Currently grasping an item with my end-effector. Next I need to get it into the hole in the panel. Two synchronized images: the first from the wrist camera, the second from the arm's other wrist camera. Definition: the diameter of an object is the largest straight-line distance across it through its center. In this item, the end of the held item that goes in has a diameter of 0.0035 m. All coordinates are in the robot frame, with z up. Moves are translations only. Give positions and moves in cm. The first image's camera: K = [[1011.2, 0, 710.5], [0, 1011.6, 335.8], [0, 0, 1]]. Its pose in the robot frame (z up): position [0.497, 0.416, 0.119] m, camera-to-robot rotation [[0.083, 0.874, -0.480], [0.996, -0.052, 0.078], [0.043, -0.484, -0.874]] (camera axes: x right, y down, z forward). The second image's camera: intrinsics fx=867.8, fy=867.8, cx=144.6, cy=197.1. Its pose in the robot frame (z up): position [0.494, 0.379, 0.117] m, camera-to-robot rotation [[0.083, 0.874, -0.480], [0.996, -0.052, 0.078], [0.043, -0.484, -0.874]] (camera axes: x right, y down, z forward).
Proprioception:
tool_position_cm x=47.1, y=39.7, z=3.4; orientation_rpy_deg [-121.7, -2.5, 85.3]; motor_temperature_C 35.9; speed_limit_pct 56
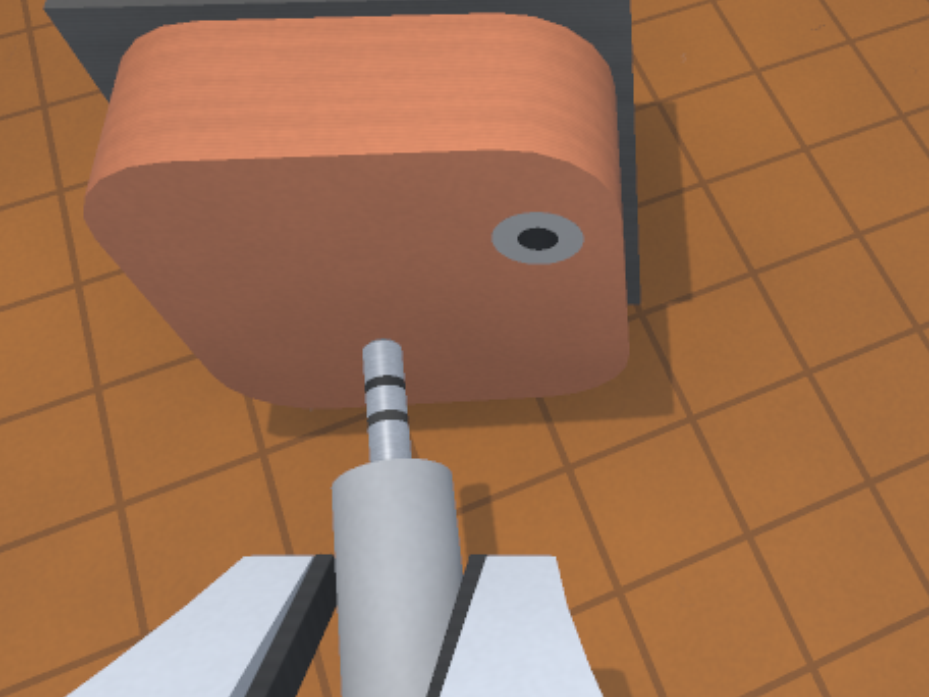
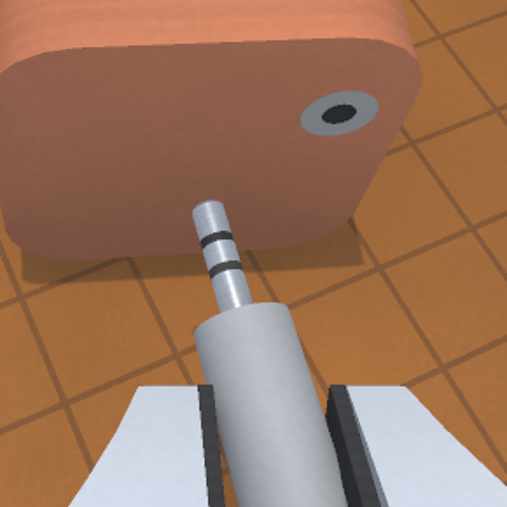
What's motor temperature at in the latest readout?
35.9 C
